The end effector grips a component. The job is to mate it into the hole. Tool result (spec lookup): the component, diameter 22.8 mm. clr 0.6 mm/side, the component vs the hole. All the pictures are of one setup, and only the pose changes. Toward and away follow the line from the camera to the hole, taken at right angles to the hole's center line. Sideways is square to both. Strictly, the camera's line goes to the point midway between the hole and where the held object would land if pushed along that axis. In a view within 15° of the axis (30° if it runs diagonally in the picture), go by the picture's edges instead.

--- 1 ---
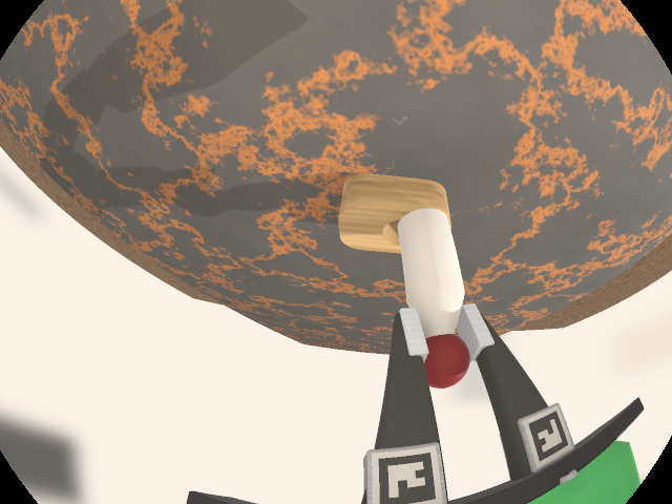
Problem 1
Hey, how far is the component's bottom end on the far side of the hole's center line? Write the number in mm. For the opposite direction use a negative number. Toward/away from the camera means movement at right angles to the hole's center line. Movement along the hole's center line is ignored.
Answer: -11.1
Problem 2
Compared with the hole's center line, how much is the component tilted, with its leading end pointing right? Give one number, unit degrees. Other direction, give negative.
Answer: -8
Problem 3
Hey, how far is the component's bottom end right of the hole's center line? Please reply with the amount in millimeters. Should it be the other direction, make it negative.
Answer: 7.6

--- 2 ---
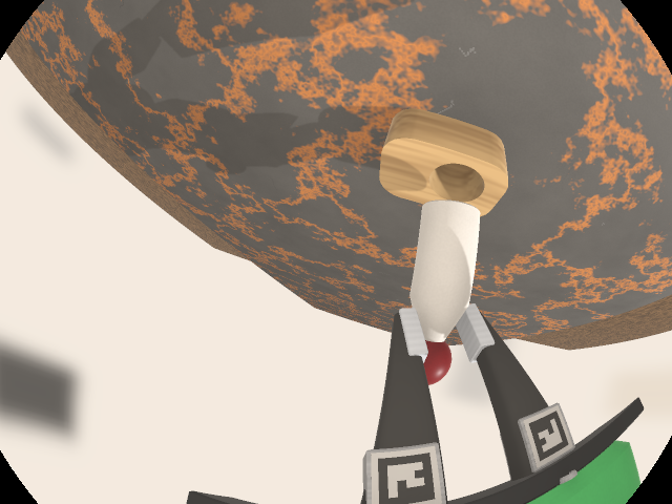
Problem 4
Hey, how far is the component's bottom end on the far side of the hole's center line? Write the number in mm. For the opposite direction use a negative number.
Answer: -1.6
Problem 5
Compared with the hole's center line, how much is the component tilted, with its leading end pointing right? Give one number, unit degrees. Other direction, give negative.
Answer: -2
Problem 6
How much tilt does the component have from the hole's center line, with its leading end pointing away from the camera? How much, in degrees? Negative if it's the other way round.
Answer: -19
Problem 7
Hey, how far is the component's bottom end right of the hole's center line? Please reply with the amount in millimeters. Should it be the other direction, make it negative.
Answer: -1.2

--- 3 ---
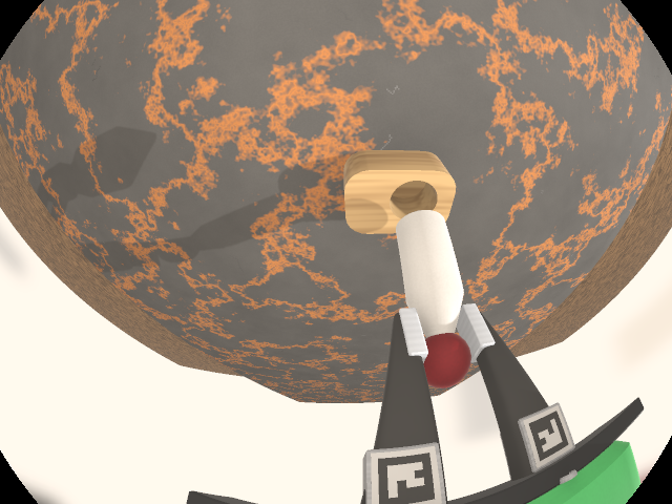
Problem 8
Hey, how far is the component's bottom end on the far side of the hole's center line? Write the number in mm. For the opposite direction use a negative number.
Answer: 2.9
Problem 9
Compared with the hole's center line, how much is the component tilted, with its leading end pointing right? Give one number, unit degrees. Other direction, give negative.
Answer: 4
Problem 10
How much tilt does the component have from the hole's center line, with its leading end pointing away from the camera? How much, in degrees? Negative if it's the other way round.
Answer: -10
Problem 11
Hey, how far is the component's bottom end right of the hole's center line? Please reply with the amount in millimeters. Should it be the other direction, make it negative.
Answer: -1.0

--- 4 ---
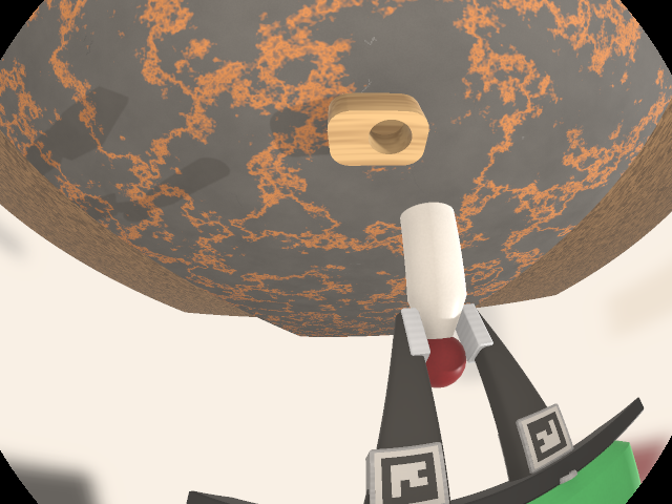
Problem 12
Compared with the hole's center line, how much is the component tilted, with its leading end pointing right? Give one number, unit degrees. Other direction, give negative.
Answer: 3
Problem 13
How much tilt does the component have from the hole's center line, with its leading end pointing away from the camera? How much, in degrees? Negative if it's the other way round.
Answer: -9
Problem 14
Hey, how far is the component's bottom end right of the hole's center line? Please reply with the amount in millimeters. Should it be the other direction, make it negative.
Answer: 7.9

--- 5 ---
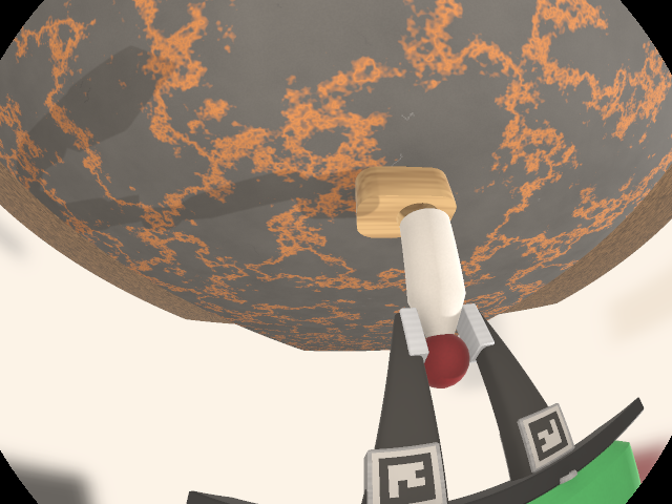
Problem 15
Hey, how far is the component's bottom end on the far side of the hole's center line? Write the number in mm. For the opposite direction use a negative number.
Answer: -17.9
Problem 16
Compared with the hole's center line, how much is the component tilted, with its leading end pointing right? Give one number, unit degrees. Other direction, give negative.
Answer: 1
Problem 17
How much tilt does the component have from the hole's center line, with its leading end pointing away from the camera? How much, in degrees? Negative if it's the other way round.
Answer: 0
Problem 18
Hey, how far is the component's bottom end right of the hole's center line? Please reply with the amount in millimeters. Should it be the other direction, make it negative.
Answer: 2.6

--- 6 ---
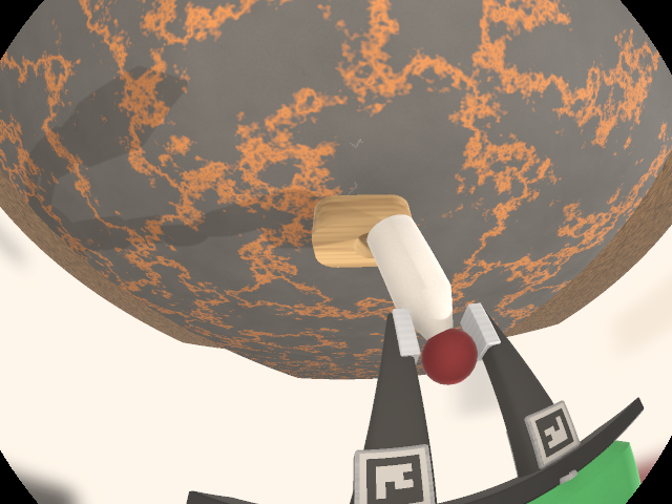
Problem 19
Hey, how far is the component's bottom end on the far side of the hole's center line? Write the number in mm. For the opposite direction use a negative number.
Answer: -19.6
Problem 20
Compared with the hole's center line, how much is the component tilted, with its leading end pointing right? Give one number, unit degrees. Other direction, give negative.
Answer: -16
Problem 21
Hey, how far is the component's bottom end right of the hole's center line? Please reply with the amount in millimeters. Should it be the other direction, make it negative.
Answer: 7.9

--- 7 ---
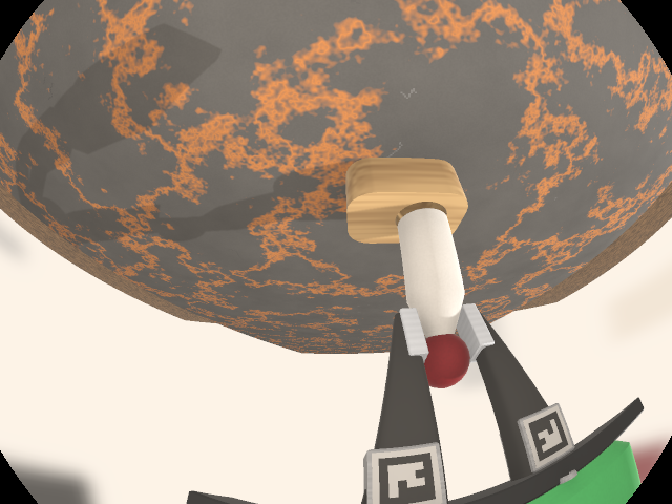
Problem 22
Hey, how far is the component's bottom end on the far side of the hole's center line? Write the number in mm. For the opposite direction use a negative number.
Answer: 0.0
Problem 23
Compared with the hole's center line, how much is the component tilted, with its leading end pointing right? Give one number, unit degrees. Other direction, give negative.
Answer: 0
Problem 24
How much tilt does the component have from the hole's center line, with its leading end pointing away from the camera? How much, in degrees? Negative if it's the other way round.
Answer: 0
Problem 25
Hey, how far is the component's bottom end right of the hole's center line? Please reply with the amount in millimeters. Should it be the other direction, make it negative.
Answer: 0.0

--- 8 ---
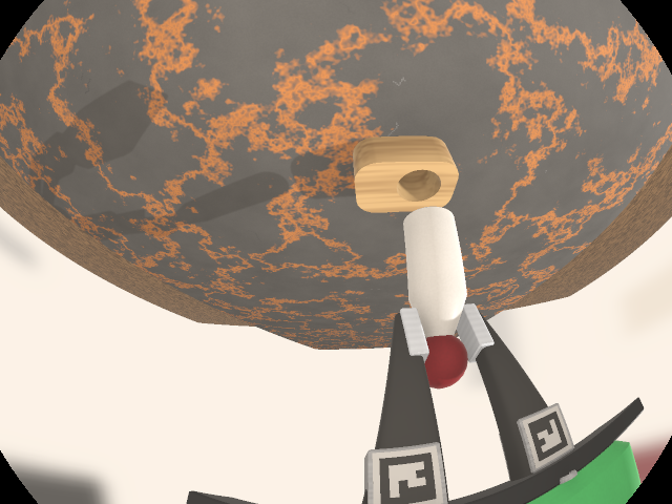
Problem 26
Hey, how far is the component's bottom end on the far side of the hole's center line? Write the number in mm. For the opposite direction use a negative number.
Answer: -6.1
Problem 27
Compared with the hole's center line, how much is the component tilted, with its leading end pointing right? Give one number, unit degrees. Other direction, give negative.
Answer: 4
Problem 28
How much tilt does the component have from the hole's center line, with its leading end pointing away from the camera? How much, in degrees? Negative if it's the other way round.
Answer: -2
